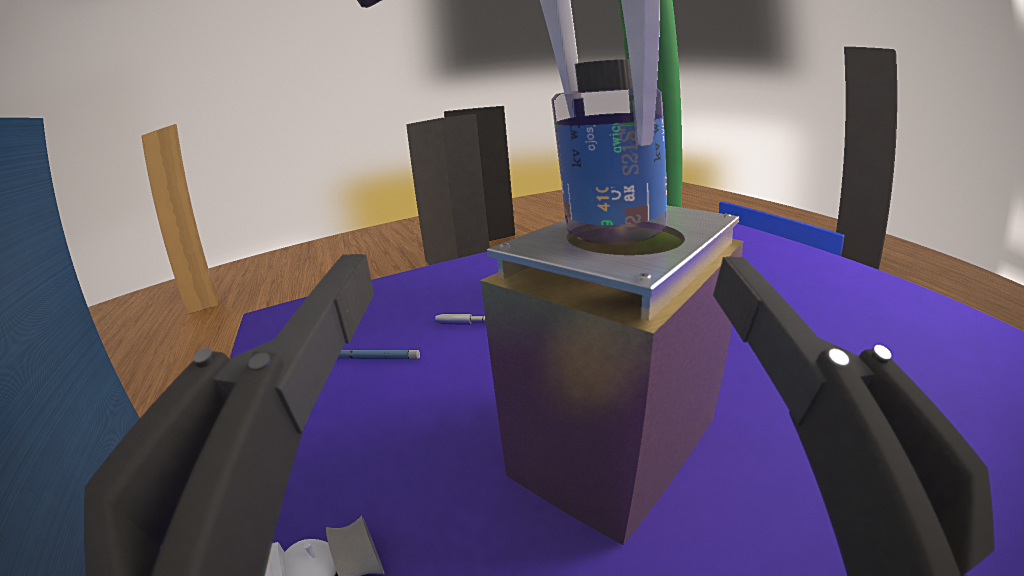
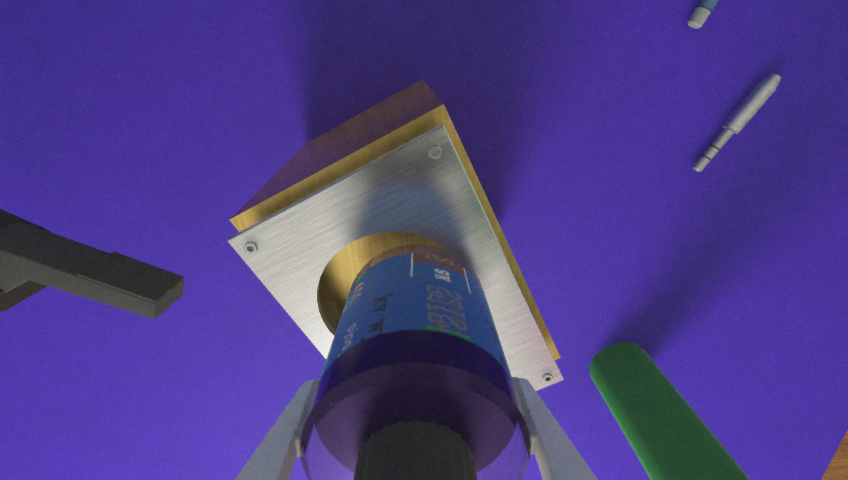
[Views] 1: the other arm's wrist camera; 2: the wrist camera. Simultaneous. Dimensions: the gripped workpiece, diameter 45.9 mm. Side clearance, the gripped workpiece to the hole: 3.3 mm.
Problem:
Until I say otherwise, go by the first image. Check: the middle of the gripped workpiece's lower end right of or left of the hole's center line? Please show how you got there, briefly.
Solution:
Leading end at (616, 226), hole at (625, 235)
Gap along the axis ≈ 2.1 mm
Pushed straight in, it lands at (616, 231)
Its miss has a component of 8.8 px left
Scale that way ≈ 2.22 px/mm
Offset = 8.8 / 2.22 = 4.0 mm
Final answer: Left
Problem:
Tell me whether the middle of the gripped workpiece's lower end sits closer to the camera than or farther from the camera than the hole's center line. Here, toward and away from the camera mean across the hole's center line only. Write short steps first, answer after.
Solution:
The first image: leading end at (616, 226), hole at (625, 235)
The second image: leading end at (416, 304), hole at (394, 301)
Let g be the gap along the axis, d the offset away from the first image's camera, and s the offset to the right in the first image
s ≈ -4.0 mm
In the first image it looks 3.9 mm out along the axis: 0.96 g + 0.29 d = 3.9
In the second image it looks 7.7 mm across the axis (right is positive): 0.86 d - 0.51 s = 7.7
Solving: g = 2.1 mm, d = 6.6 mm
Final answer: Farther
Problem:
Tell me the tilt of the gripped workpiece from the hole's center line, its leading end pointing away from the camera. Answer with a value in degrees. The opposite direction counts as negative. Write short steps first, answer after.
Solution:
If it were straight, the gripped workpiece would be seen about 74° from end-on
It's seen about 70° from end-on
Its tail end leans 74 - 70 = 4° closer to the camera, so its leading end points farther from the camera
Final answer: 4
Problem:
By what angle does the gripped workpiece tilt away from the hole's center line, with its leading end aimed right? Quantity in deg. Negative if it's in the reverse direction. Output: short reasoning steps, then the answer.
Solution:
Leading end at (616, 226)
50 mm back along its center line: (608, 115)
If it were straight, that would be at (613, 115)
The difference has a component of 5.0 px left
At about 2.36 px/mm, that's 5.0 / 2.36 = 2.1 mm
Its tail end leans asin(2.1 / 50) = 2° that way, so its leading end points right
Final answer: 2
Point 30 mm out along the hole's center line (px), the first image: (624, 167)
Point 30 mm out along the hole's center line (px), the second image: (393, 363)
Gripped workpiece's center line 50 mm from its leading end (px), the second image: (416, 420)
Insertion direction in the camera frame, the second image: [-0.05, -0.44, 0.90]
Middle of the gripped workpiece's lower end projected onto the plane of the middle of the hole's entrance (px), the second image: (416, 301)
